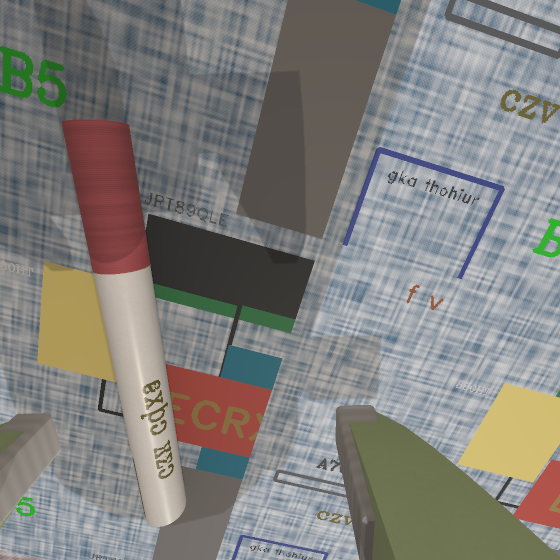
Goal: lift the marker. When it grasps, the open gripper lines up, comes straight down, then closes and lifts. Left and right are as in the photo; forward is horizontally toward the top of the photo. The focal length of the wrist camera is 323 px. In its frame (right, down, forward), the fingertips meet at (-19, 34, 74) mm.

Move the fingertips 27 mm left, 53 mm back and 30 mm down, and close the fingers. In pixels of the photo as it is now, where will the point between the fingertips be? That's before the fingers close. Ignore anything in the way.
(153, 485)

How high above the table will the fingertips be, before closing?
14 mm

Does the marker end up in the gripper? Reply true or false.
false
